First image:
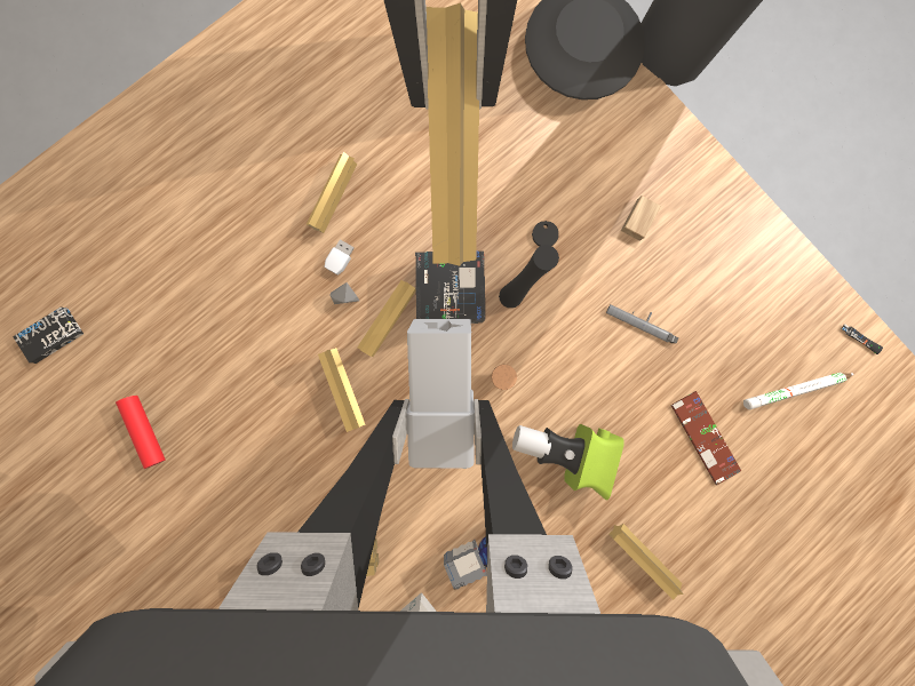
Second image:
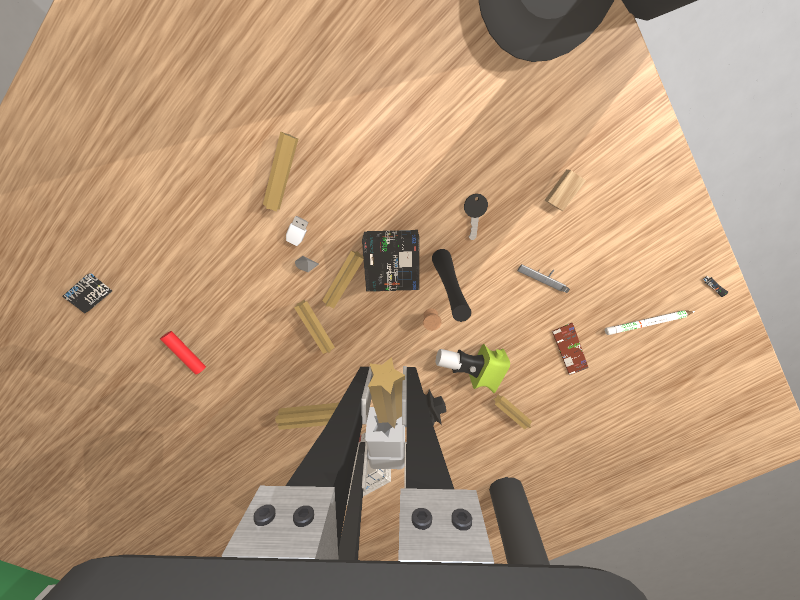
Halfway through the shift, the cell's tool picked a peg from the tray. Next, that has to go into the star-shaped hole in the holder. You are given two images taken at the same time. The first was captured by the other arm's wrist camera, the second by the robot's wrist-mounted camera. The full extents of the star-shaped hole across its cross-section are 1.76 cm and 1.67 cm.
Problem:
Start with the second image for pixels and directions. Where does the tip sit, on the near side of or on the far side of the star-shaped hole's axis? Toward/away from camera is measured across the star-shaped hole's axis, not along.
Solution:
near side

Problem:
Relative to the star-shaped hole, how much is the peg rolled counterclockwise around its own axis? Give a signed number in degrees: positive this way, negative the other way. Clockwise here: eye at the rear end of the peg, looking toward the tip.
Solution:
0

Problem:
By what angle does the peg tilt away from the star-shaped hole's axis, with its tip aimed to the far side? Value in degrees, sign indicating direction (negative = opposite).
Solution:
10

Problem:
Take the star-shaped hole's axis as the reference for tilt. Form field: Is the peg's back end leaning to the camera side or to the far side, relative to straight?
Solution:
The back end leans 10° to the camera side.

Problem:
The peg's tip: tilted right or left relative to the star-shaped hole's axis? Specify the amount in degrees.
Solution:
1 deg right

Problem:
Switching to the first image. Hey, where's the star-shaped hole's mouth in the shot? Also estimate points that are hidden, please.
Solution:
[440, 325]

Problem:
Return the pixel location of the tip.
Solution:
[452, 260]

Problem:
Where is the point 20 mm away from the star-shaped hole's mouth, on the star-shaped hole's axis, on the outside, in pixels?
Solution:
[439, 274]

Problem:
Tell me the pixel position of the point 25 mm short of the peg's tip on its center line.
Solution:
[452, 186]

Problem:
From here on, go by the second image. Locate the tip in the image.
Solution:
[390, 414]

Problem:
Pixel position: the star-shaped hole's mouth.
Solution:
[384, 423]

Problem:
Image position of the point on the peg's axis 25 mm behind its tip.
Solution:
[389, 403]

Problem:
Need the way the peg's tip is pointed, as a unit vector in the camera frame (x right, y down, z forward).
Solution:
[0.01, 0.53, 0.85]

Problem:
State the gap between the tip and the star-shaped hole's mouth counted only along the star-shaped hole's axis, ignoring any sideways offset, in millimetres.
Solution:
25.8

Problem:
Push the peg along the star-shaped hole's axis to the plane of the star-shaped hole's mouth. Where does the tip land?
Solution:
[391, 430]

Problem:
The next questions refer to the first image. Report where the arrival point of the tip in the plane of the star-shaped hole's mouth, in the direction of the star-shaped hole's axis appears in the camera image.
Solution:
[453, 328]
